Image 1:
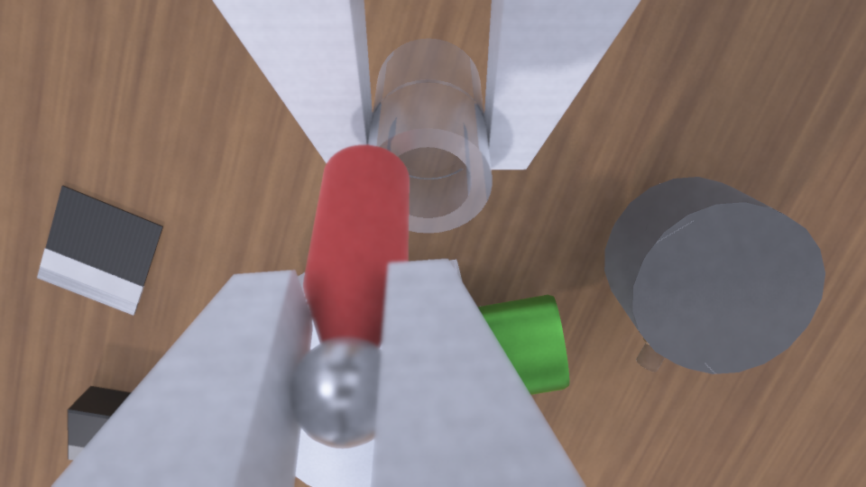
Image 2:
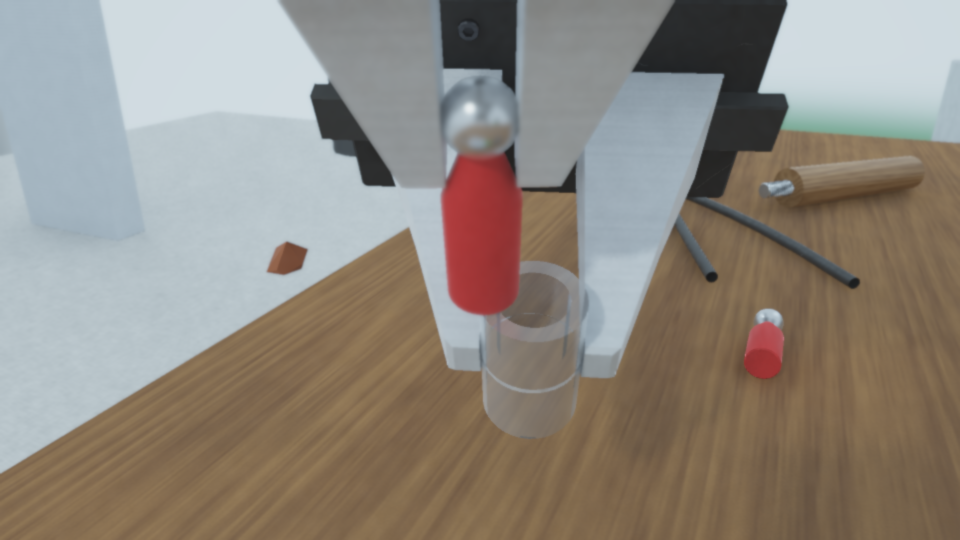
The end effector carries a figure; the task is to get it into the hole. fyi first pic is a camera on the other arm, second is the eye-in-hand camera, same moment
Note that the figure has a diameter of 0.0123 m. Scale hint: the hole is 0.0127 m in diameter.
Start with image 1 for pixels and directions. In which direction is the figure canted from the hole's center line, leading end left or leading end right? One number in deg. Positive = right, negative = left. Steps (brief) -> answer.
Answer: Leading end at (366, 178)
30 mm back along its center line: (349, 349)
If it were straight, that would be at (344, 342)
The difference has a component of 5.4 px right
At about 9.37 px/mm, that's 5.4 / 9.37 = 0.6 mm
Its tail end leans asin(0.6 / 30) = 1° that way, so its leading end points left
Final answer: -1
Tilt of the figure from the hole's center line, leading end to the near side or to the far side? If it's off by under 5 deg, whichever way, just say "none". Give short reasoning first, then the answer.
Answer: If it were straight, the figure would be seen about 36° from end-on
It's seen about 38° from end-on
Its tail end leans 38 - 36 = 2° to the far side, so its leading end points to the near side
Final answer: none
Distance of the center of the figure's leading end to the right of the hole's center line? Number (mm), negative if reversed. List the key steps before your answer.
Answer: Leading end at (366, 178), hole at (427, 184)
Gap along the axis ≈ 0.4 mm
Pushed straight in, it lands at (366, 176)
Its miss has a component of 61.2 px left
Scale that way ≈ 6.94 px/mm
Offset = 61.2 / 6.94 = 8.8 mm
Final answer: -8.8
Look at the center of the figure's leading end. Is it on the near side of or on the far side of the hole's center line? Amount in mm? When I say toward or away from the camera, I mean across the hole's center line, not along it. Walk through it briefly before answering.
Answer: Image 1: leading end at (366, 178), hole at (427, 184)
Image 2: leading end at (483, 289), hole at (533, 299)
Let g be the gap along the axis, d the offset away from image 1's camera, and s the offset to the right in image 1
s ≈ -8.8 mm
In image 1 it looks -0.8 mm out along the axis: 0.59 g + 0.81 d + 0.07 s = -0.8
In image 2 it looks 1.3 mm out along the axis: 0.67 g - 0.74 d - 0.07 s = 1.3
Solving: g = 0.4 mm, d = -0.5 mm
Final answer: Near side, 0.5 mm
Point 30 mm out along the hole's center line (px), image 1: (426, 347)
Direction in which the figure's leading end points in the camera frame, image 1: [-0.02, -0.70, 0.72]
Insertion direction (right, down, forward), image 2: [0.03, 0.70, 0.71]
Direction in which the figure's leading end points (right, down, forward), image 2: [0.02, 0.67, 0.74]
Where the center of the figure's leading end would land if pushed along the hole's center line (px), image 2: (483, 290)
